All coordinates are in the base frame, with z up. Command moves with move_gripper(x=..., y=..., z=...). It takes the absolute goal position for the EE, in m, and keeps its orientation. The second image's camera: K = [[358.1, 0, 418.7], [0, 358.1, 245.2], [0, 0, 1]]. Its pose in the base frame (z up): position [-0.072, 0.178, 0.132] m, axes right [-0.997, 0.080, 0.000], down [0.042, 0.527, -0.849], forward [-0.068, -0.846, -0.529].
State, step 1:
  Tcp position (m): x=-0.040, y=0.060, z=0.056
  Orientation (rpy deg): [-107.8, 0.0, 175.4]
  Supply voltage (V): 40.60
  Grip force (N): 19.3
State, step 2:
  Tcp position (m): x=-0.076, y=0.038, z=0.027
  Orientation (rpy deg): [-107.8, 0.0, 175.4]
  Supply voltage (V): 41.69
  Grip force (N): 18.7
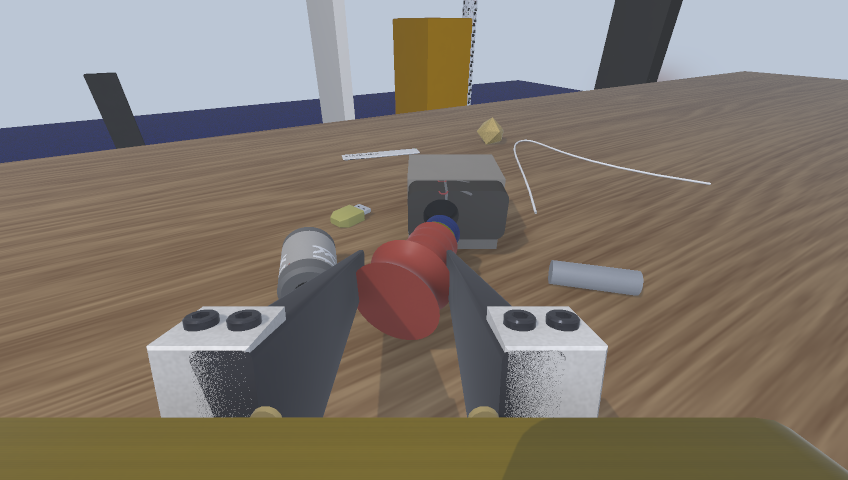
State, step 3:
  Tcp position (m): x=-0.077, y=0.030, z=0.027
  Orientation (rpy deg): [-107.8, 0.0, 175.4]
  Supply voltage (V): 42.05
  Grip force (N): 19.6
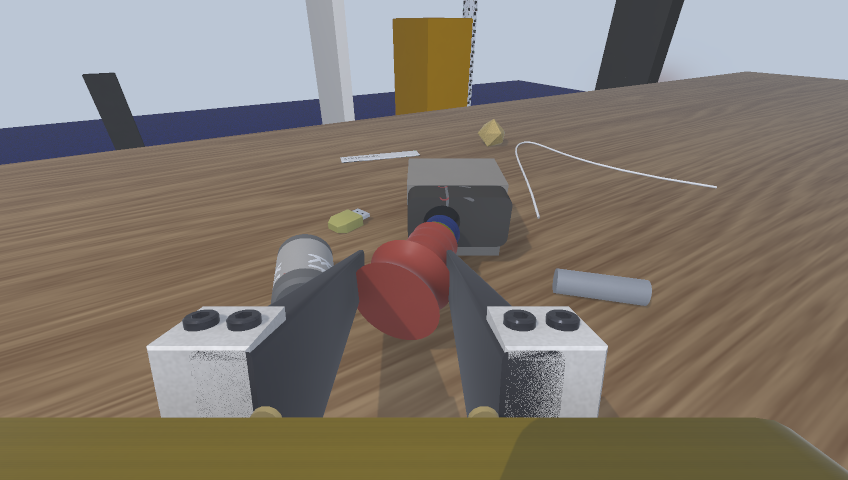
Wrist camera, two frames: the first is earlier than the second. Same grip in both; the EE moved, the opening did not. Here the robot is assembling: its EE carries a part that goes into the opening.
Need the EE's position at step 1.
x=-0.040, y=0.060, z=0.056
